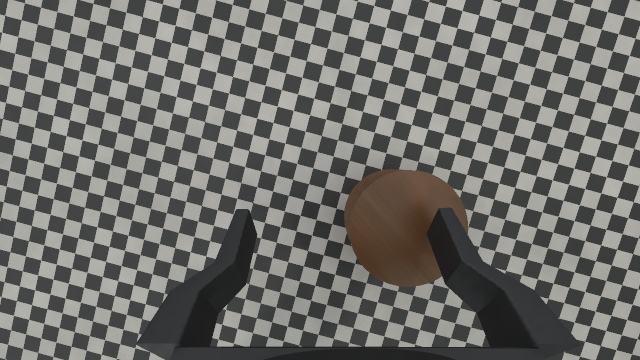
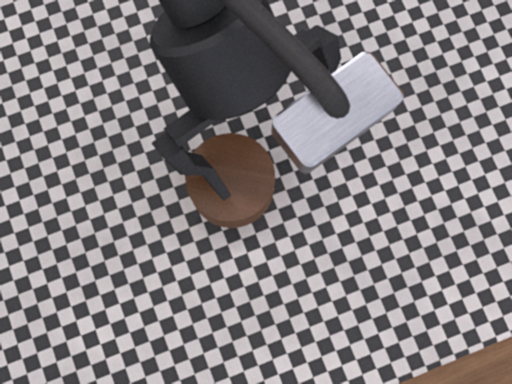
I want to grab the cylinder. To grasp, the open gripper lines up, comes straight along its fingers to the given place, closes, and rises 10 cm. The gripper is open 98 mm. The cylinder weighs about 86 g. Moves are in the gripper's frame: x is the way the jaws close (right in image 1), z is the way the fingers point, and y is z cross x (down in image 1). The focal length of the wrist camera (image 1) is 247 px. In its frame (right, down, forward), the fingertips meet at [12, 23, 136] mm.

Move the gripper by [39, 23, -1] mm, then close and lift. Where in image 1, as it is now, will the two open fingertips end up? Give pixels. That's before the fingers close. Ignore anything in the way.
[324, 247] and [486, 246]

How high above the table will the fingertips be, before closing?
33 mm

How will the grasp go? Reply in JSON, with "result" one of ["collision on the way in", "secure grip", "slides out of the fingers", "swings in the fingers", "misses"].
{"result": "secure grip"}
